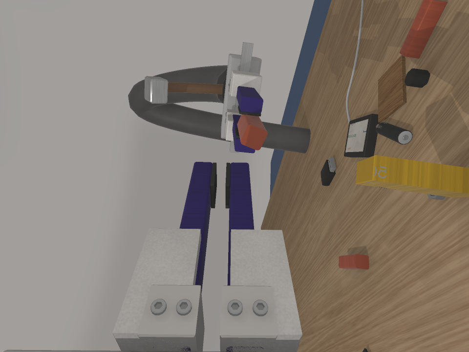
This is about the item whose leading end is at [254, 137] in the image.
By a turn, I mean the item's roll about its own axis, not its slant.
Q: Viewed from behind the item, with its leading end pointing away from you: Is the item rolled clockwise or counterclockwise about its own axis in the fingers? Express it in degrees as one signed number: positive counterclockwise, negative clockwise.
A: 16
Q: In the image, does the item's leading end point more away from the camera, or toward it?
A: Toward
